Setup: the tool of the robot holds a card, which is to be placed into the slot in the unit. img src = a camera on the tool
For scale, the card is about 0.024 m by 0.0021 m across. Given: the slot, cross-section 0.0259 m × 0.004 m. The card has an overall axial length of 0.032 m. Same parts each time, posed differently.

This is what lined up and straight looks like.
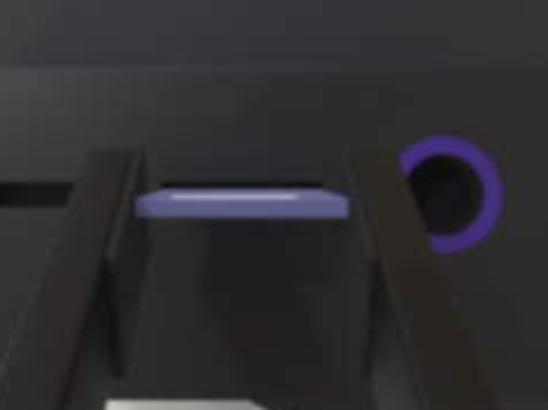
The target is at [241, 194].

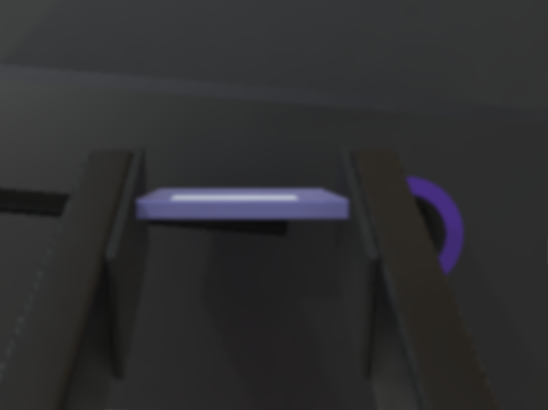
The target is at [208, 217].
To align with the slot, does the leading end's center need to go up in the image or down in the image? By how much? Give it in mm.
4.0 mm down
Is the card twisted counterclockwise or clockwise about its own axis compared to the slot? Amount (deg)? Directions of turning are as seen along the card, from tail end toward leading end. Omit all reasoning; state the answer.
5° counterclockwise
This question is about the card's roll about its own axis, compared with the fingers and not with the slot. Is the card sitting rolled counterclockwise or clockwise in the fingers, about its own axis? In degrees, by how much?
0°
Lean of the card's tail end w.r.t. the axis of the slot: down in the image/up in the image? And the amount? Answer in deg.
1° down
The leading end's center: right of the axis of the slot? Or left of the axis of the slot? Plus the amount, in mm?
5.3 mm right
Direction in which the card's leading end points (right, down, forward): [-0.01, -0.01, 1.00]

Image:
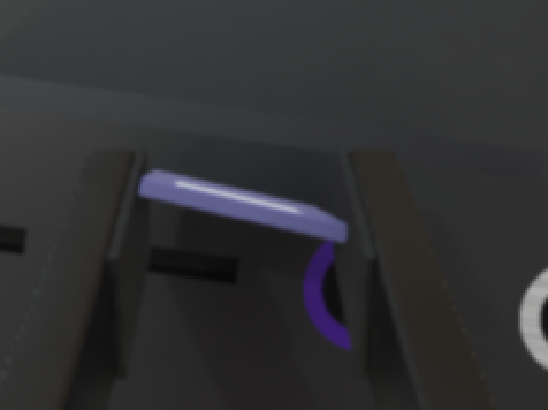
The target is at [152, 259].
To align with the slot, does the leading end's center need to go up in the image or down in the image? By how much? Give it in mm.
9.8 mm down
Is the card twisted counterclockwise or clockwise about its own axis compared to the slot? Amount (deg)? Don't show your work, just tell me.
5° clockwise
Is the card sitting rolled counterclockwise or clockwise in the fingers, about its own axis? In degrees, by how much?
13° clockwise
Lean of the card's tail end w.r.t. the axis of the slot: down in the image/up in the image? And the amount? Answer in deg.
1° down
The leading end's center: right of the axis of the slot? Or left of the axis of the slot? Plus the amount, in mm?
12.2 mm right
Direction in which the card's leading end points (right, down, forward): [-0.05, -0.01, 1.00]

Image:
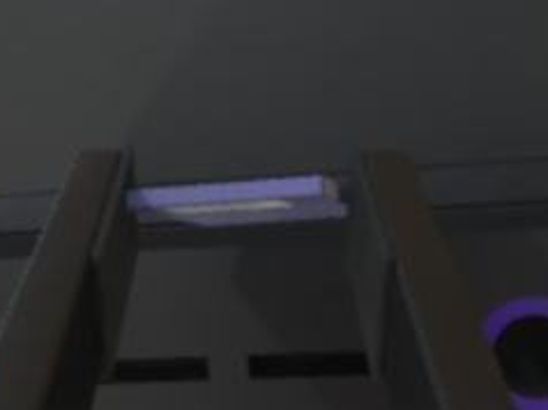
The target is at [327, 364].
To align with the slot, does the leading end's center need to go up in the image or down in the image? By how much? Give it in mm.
25.2 mm down
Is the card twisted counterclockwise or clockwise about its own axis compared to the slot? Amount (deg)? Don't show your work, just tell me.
0°
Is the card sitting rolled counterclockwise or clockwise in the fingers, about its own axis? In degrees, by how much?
3° counterclockwise
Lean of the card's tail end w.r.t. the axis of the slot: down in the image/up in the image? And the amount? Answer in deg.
7° up
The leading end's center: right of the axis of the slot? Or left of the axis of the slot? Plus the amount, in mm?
5.7 mm left
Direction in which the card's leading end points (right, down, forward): [0.28, 0.12, 0.95]

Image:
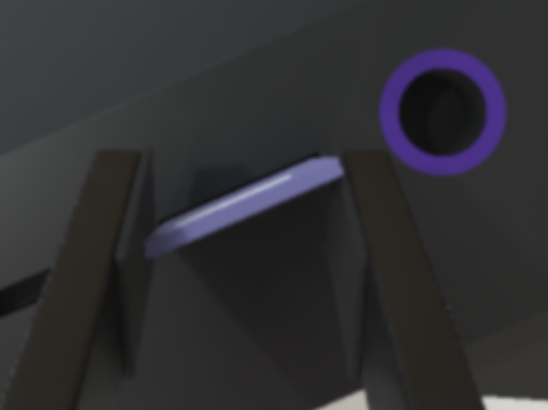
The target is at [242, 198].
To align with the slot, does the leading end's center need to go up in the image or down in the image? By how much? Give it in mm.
0.2 mm down
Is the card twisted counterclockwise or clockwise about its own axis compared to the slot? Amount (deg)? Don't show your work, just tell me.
0°
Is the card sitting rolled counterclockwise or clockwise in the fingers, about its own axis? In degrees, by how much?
23° counterclockwise
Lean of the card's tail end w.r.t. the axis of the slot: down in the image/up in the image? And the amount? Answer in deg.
0°
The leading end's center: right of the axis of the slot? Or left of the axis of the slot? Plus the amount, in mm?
0.1 mm left
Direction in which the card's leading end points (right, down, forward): [0.00, 0.00, 1.00]

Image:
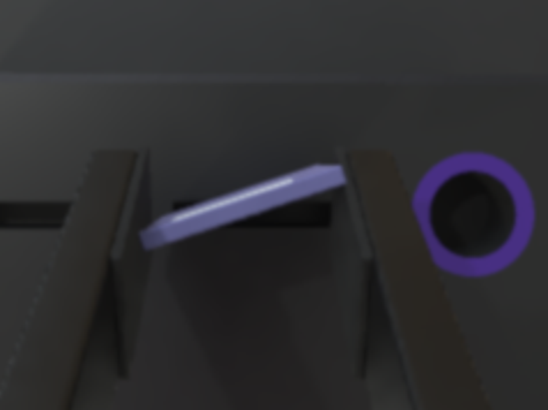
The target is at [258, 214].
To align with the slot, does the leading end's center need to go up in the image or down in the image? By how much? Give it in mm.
2.7 mm down
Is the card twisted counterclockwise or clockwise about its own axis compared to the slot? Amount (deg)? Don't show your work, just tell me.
19° counterclockwise
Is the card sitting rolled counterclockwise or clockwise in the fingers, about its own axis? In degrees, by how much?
19° counterclockwise
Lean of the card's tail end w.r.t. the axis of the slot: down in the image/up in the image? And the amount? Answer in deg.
0°
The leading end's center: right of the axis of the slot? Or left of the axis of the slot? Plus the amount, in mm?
2.6 mm left
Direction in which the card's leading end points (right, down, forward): [0.00, 0.00, 1.00]

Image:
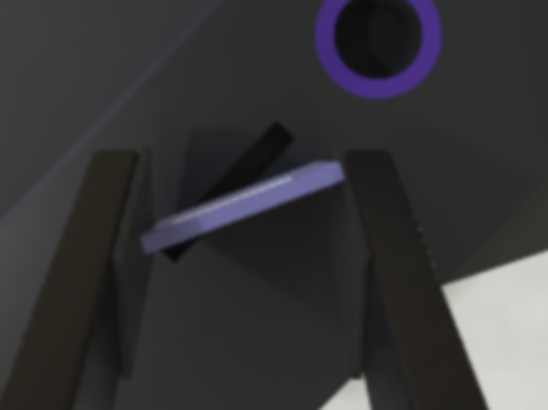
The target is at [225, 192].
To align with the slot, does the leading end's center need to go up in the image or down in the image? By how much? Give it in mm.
0.8 mm up
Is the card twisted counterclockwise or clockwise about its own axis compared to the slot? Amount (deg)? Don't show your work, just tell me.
25° clockwise
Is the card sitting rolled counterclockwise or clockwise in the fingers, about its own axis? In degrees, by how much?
21° counterclockwise
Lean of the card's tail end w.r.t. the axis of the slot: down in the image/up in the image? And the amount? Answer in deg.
3° up
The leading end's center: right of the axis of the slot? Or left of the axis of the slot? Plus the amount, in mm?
2.4 mm right
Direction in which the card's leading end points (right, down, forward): [0.00, 0.00, 1.00]

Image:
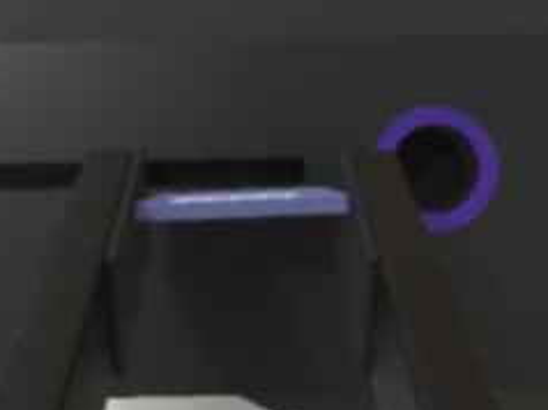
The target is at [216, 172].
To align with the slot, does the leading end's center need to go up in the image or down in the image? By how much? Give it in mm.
3.7 mm up
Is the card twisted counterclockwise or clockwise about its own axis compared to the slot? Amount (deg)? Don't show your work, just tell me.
1° counterclockwise
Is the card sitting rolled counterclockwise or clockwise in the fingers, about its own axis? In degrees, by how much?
2° counterclockwise
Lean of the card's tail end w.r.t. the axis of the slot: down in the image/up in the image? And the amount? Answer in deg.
0°
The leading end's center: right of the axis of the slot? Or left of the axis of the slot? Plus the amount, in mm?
3.7 mm right
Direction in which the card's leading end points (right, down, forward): [0.00, 0.00, 1.00]
